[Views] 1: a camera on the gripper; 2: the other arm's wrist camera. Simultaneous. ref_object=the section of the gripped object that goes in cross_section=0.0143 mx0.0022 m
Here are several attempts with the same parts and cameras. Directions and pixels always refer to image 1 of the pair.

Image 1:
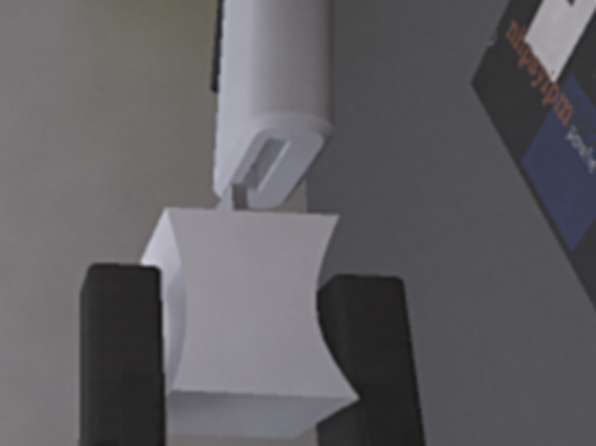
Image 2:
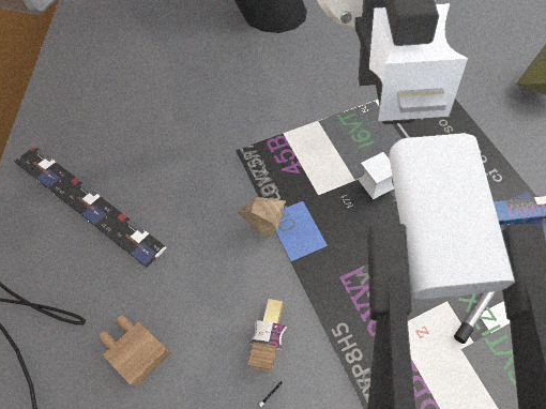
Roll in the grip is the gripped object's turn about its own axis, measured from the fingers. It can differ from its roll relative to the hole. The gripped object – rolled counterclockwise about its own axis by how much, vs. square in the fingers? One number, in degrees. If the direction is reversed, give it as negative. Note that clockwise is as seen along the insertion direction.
0.0

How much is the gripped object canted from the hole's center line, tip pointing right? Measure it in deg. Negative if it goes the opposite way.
-5.5

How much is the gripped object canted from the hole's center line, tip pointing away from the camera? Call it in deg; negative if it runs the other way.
-2.6

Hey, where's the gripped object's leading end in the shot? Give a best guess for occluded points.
(225, 205)

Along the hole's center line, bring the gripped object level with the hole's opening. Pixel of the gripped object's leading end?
(227, 156)

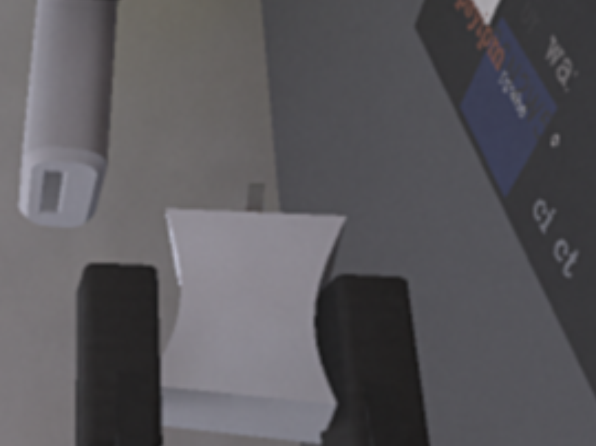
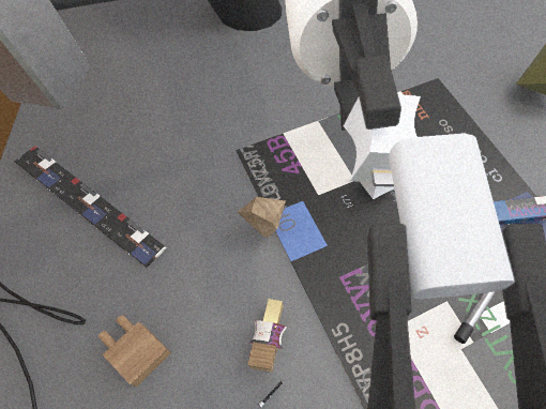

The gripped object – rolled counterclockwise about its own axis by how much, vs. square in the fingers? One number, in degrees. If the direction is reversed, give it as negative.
16.3

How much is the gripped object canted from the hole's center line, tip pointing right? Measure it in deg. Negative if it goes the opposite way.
4.2

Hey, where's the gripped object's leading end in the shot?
(255, 204)

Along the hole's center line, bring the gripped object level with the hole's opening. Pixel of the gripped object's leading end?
(256, 189)

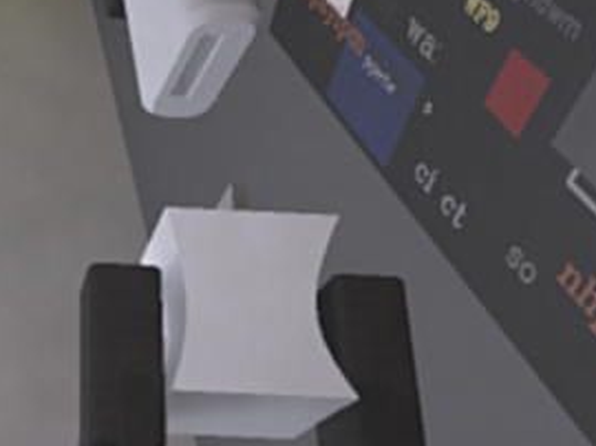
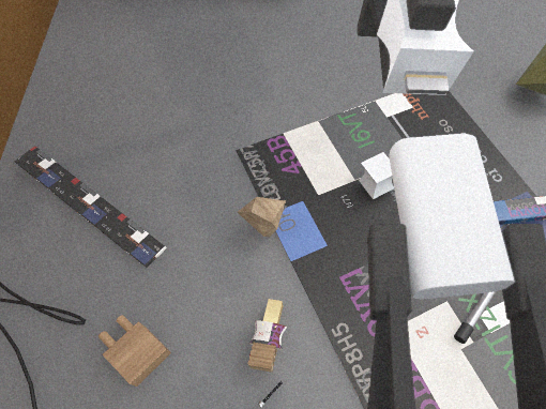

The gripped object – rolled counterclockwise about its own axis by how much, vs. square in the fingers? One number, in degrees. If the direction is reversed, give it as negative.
0.0

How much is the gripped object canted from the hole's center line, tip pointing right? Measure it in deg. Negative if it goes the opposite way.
6.8

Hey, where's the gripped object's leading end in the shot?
(225, 205)

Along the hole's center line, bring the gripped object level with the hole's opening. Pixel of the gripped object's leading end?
(201, 84)
